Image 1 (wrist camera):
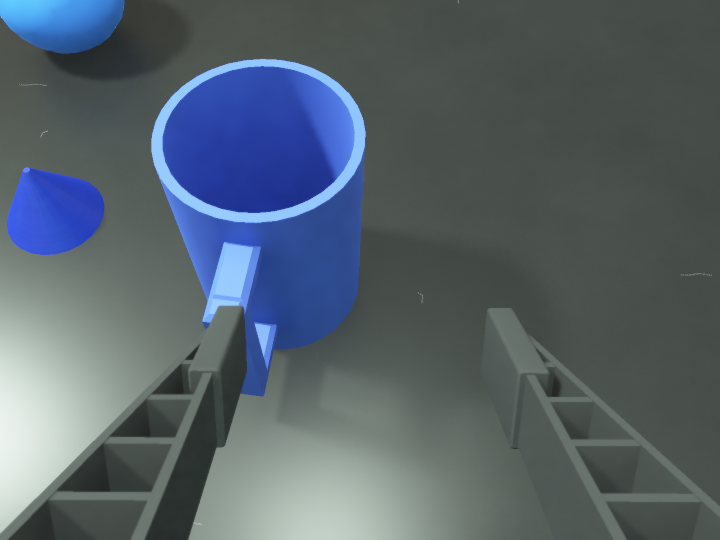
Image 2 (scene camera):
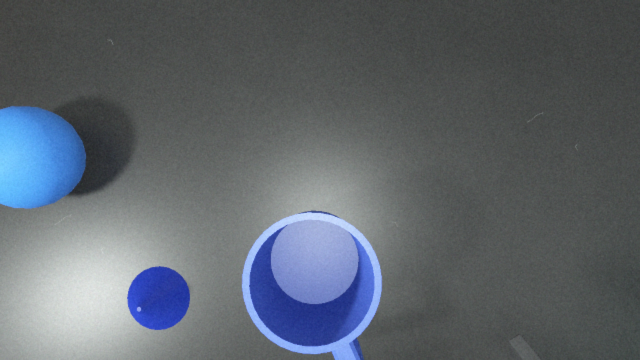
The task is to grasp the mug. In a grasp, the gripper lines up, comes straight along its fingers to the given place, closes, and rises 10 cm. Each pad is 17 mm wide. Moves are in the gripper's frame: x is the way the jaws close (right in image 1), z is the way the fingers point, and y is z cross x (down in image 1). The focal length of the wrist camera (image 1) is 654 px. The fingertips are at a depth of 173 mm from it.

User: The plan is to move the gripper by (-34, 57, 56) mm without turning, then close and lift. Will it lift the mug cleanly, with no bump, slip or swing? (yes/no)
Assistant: no

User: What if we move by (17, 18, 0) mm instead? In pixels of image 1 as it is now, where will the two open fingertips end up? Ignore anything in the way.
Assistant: (310, 400) and (539, 401)

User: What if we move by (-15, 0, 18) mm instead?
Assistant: (201, 310) and (419, 312)

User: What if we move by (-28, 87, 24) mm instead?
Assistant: (183, 537) and (367, 537)

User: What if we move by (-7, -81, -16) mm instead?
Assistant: (180, 4) and (497, 10)

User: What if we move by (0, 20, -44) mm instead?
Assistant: (219, 515) and (515, 516)

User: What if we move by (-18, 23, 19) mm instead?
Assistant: (199, 379) and (407, 381)

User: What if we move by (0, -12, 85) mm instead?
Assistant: (277, 210) and (443, 212)
